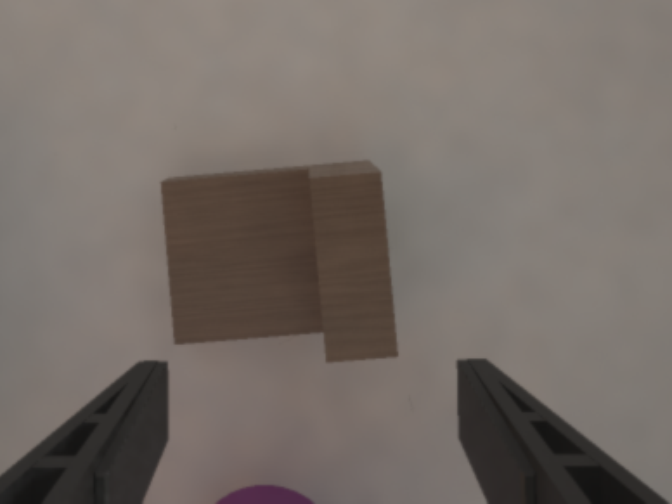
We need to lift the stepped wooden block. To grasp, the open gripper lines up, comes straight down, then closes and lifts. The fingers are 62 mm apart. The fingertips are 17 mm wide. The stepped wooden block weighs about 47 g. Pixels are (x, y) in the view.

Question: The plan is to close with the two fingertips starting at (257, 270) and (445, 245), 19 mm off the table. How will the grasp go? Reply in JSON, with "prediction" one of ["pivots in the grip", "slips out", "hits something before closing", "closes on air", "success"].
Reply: {"prediction": "success"}
